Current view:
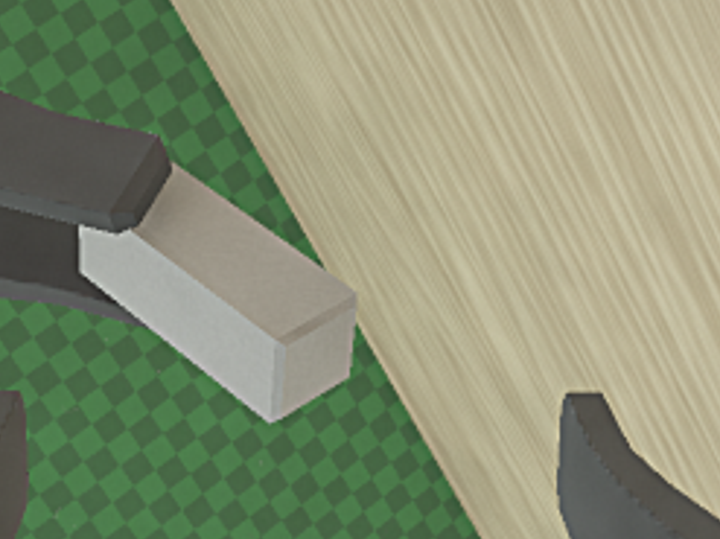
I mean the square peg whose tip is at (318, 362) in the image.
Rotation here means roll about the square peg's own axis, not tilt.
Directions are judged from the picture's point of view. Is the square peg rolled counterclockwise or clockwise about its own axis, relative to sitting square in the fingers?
Clockwise
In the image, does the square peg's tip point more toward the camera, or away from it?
Toward
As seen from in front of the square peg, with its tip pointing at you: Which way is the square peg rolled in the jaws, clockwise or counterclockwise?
Clockwise
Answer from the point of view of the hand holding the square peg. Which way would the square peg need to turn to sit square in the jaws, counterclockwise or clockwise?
Clockwise
